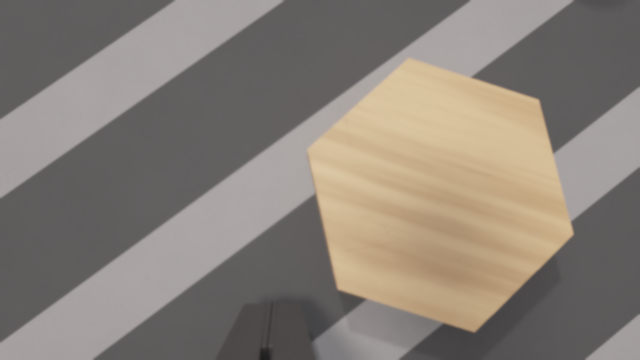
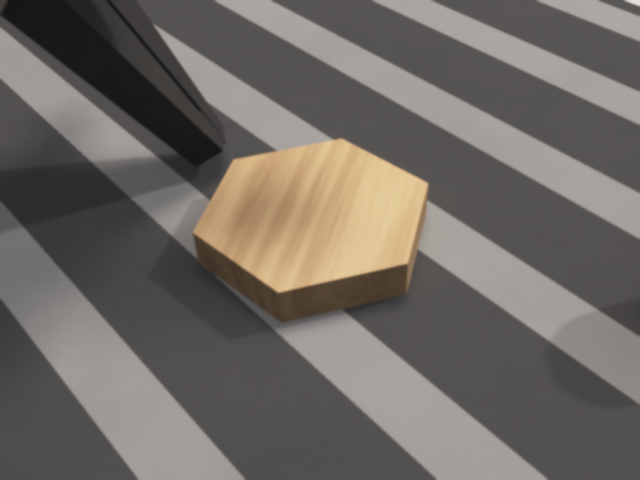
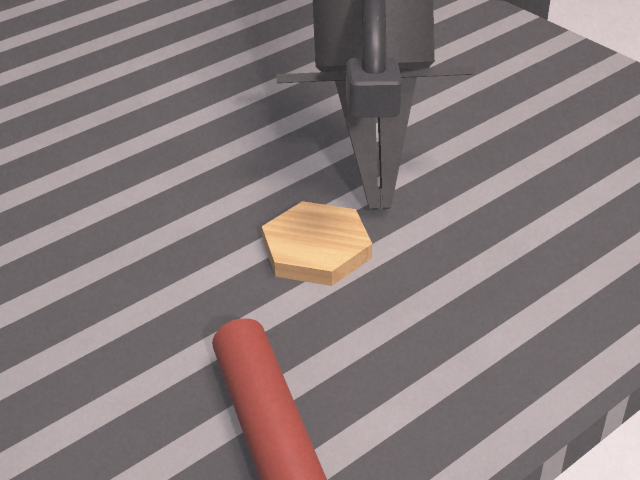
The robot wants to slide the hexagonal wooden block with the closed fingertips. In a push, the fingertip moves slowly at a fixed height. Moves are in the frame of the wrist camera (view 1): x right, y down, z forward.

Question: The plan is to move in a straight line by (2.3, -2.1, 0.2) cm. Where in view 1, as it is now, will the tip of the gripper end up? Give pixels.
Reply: (358, 239)

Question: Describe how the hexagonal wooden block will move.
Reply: It slides along with almost no turn.

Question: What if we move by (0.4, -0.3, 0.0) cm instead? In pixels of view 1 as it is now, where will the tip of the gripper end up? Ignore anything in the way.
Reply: (290, 304)

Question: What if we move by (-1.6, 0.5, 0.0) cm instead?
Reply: (217, 334)

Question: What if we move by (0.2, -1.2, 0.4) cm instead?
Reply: (284, 267)

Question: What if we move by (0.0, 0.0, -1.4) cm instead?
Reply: (265, 338)
